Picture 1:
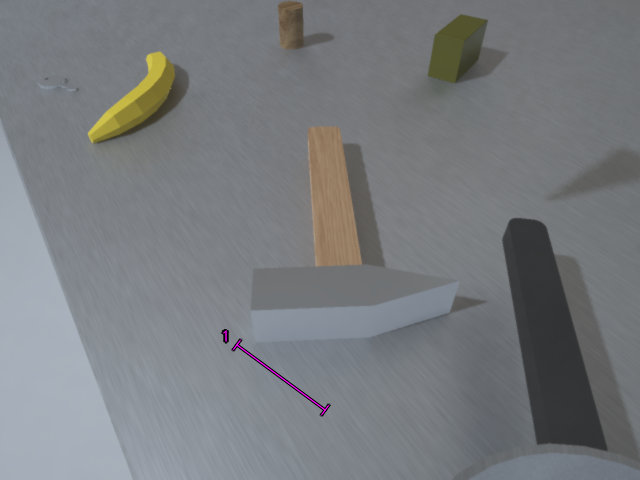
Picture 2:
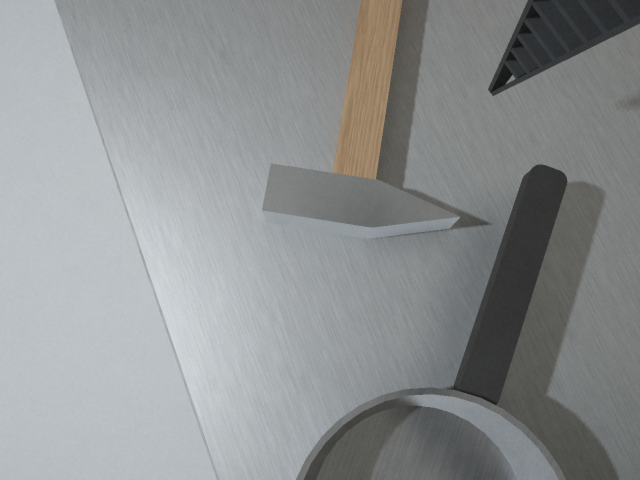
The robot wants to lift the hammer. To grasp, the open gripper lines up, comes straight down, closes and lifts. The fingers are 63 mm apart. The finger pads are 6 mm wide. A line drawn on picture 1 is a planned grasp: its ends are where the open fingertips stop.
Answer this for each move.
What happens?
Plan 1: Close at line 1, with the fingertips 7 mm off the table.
The fingers miss it, and close on air.
